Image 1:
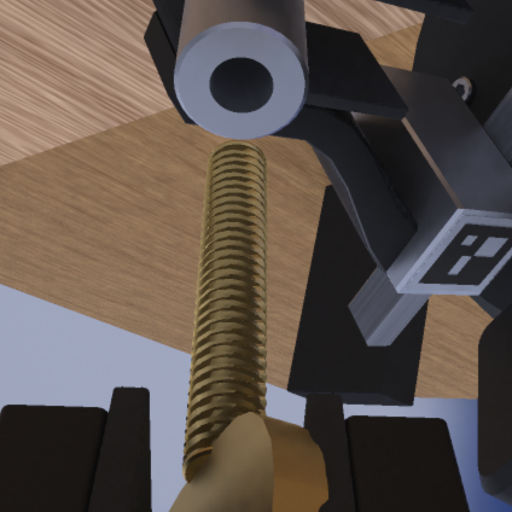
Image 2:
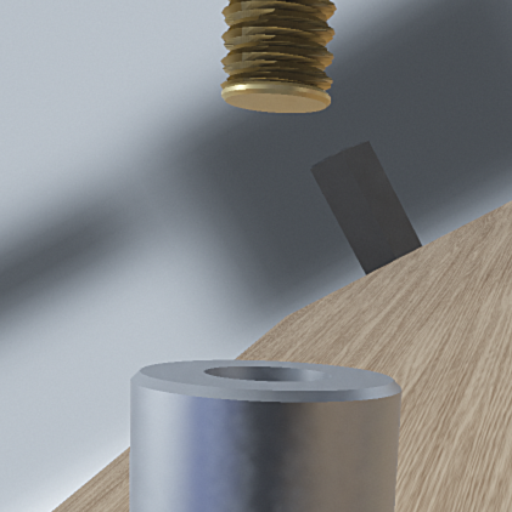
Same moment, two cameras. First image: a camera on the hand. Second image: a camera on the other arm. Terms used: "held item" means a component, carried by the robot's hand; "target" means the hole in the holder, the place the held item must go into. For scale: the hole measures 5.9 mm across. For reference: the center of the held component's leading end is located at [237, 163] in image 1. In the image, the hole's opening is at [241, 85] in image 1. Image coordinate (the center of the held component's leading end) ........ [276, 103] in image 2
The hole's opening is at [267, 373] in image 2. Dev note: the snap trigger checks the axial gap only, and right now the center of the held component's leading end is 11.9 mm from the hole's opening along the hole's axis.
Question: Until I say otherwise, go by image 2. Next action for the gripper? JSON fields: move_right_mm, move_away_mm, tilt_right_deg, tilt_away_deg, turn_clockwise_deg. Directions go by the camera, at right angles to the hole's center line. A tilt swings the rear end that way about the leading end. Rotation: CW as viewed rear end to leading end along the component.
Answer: {"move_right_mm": 0.0, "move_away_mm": -0.1, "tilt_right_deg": 0, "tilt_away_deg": 0, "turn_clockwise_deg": 0}
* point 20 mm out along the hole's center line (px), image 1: [235, 226]
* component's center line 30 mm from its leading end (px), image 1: [224, 475]
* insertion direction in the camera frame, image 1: [-0.02, -0.68, 0.74]
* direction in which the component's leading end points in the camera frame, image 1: [-0.02, -0.68, 0.74]
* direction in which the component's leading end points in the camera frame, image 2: [-0.05, 0.98, 0.18]
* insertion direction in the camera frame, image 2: [-0.05, 0.98, 0.18]
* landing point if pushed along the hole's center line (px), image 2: [267, 373]
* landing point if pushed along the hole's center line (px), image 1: [240, 85]
